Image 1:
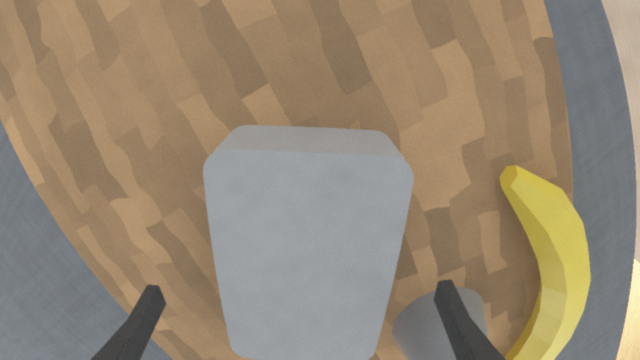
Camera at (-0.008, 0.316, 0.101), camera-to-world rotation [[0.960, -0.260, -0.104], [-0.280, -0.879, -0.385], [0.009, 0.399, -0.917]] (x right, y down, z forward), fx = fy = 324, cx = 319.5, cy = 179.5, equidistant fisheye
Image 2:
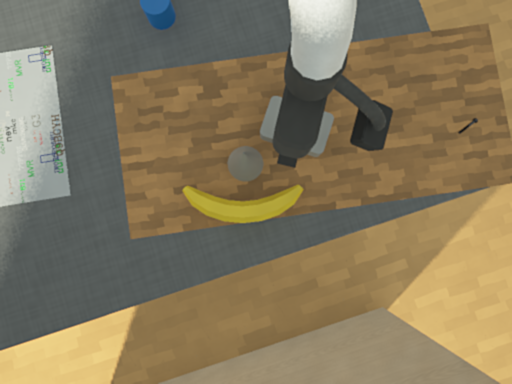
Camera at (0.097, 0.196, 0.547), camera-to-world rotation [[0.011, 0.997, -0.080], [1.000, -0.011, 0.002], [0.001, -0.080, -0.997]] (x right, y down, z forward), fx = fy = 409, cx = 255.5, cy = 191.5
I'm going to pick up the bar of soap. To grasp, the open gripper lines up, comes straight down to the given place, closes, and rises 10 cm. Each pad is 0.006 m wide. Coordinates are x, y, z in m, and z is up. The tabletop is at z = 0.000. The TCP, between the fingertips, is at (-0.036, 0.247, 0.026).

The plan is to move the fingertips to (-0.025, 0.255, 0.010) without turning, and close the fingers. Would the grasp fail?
No.
